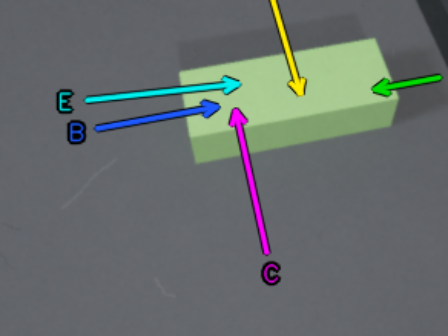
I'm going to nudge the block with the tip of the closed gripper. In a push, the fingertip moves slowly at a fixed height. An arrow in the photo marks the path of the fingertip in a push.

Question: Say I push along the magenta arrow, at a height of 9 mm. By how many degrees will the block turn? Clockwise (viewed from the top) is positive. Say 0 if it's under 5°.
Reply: 25
